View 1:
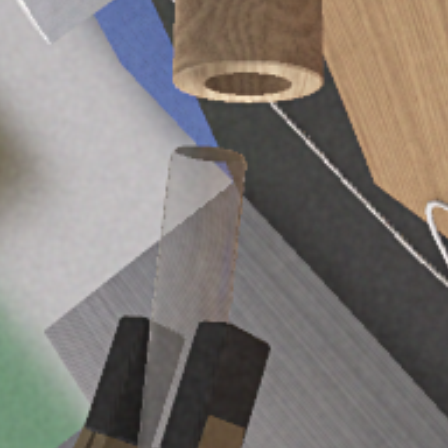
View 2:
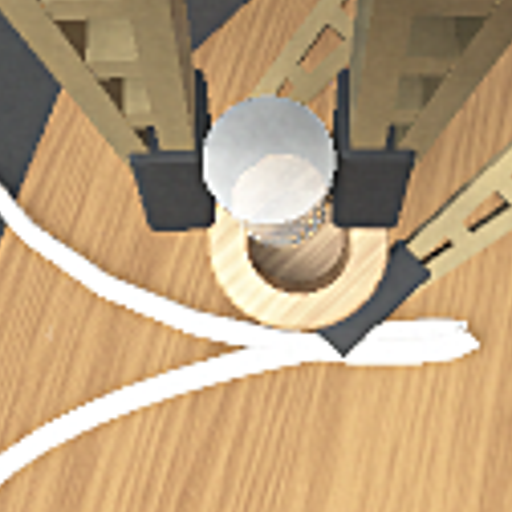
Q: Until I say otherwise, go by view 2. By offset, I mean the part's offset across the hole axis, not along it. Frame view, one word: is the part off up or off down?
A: up
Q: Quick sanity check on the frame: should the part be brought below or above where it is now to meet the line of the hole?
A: Below
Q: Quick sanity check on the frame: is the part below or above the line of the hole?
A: Above
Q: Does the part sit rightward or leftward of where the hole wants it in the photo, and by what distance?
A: Leftward, 2.5 mm
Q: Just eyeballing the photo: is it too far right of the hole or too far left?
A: It's too far left.
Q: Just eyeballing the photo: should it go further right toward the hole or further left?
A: It should go further right.
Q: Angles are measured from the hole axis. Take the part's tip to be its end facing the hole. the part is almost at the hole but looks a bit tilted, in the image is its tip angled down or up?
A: its tip is angled down.
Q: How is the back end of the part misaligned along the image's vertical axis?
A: Tilted up
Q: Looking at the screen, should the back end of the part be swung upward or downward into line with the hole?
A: downward
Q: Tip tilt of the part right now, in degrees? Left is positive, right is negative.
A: -2°
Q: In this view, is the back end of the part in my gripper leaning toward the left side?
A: Yes
